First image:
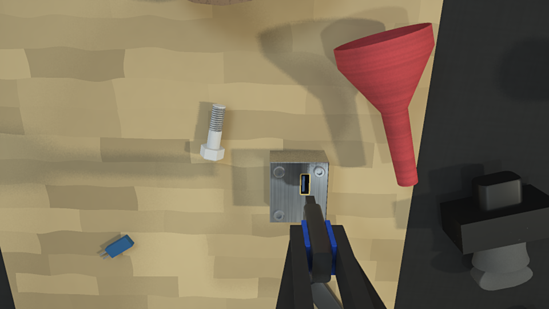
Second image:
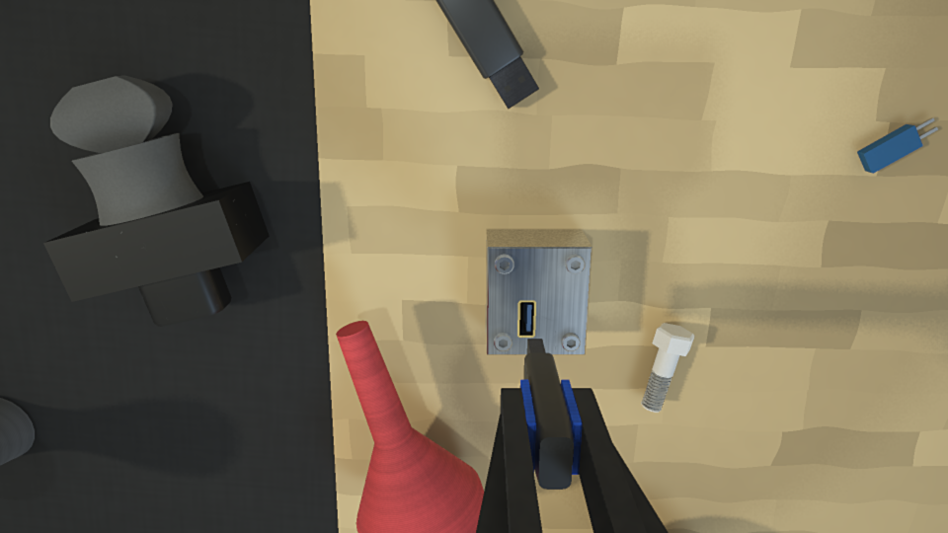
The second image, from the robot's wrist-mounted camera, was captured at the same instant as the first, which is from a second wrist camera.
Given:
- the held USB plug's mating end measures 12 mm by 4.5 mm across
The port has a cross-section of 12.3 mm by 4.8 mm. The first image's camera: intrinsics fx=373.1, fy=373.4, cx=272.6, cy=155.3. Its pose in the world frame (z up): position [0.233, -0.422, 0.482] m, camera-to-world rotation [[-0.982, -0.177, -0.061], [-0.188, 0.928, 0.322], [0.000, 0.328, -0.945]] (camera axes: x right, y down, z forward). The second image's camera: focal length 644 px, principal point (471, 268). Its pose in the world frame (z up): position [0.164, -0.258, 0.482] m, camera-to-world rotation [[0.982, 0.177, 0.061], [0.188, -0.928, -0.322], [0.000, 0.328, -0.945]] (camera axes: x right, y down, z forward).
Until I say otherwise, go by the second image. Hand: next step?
It's lined up and straight, so slide it straight in.
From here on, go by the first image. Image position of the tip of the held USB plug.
(309, 206)
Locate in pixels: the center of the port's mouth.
(305, 184)
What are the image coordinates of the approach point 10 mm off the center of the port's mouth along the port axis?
(306, 191)
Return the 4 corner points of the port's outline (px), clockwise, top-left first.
(301, 174), (309, 174), (308, 194), (300, 194)
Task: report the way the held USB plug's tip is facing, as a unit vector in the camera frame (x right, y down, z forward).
[0.00, -0.33, 0.94]
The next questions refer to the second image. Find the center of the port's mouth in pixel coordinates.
(526, 319)
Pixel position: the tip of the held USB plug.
(534, 356)
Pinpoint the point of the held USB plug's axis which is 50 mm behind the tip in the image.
(554, 458)
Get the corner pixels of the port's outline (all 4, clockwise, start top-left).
(520, 302), (534, 302), (533, 335), (519, 335)
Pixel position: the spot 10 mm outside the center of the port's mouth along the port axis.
(529, 331)
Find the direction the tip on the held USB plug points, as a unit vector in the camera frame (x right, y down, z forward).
[0.00, -0.33, 0.94]
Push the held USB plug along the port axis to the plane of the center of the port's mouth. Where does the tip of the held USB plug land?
(526, 319)
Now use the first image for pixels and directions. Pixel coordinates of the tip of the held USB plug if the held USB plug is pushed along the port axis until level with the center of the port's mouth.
(305, 184)
